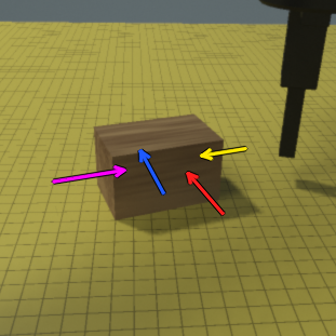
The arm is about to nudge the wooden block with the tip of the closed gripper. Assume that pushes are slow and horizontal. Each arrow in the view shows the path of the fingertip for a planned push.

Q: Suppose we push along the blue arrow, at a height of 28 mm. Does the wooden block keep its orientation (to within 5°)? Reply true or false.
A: false
